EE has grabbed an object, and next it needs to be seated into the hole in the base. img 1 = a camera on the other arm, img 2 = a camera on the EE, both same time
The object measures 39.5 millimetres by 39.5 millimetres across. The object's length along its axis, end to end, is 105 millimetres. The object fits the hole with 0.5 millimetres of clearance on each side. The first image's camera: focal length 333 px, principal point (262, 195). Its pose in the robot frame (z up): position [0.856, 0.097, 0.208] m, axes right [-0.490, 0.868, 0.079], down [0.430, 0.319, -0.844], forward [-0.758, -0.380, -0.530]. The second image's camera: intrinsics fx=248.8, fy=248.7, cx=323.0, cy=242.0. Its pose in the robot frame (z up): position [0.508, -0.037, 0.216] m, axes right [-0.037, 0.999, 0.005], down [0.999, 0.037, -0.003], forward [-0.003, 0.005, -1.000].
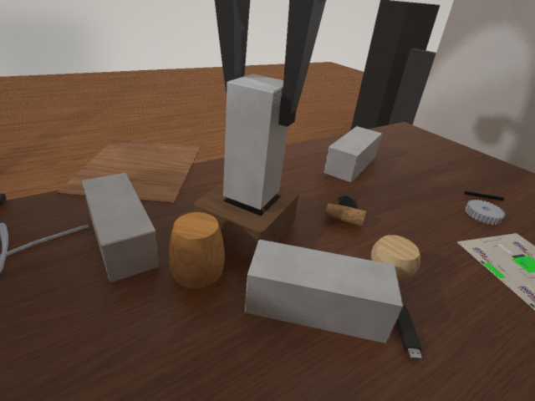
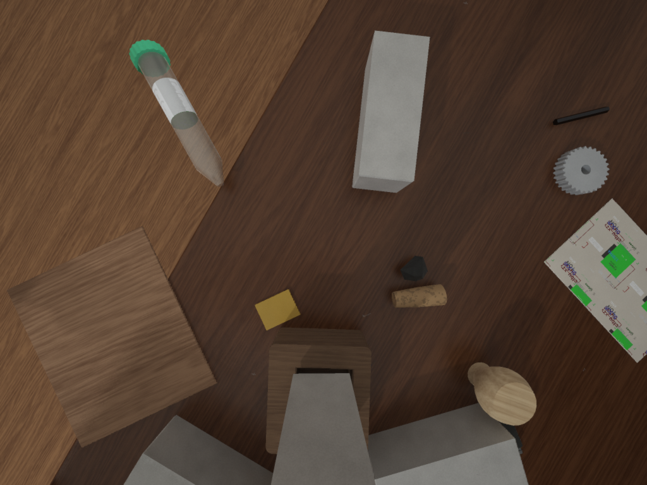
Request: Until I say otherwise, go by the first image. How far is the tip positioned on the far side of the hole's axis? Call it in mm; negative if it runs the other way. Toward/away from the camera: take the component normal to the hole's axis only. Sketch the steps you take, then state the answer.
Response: The first image: tip at (251, 194), hole at (253, 198)
The second image: tip at (321, 400), hole at (323, 397)
Let g be the gap along the axis, d the offset away from the first image's camera, and s the offset to the right in the first image
s ≈ -1.4 mm
In the first image it looks 4.0 mm out along the axis: 0.84 g + 0.54 d = 4.0
In the second image it looks 2.0 mm out along the axis: 0.53 g - 0.76 d - 0.37 s = 2.0
Solving: g = 4.2 mm, d = 0.9 mm
So: 0.9
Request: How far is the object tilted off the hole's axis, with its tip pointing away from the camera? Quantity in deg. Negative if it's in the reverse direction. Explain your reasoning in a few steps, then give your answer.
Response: If it were straight, the object would be seen about 58° from end-on
It's seen about 58° from end-on
Its tail end leans 58 - 58 = 0°
So: 0
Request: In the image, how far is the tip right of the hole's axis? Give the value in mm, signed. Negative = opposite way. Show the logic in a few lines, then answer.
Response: Tip at (251, 194), hole at (253, 198)
Gap along the axis ≈ 4.2 mm
Pushed straight in, it lands at (251, 197)
Its miss has a component of 1.5 px left
Scale that way ≈ 1.04 px/mm
Offset = 1.5 / 1.04 = 1.4 mm
So: -1.4
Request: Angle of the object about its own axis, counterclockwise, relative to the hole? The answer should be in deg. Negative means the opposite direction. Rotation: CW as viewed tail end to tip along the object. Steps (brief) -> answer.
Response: Across its tip, its midline runs from (235, 188) to (269, 200)
Matched to the hole, that would run from (235, 187) to (269, 200)
So it's rolled about 2° counterclockwise
So: 2
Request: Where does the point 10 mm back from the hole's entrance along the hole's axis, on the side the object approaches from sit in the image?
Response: (253, 189)
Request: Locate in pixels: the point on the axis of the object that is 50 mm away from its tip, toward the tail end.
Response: (256, 145)
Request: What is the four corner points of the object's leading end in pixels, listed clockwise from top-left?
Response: (224, 196), (244, 180), (277, 191), (260, 209)
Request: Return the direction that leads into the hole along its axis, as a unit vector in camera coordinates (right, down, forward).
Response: [-0.08, 0.84, 0.53]
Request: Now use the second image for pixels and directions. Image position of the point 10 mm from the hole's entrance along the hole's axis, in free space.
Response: (323, 406)
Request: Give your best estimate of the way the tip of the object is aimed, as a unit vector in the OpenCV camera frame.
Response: [-0.02, 0.01, 1.00]
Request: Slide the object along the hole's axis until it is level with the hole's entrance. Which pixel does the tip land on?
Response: (321, 397)
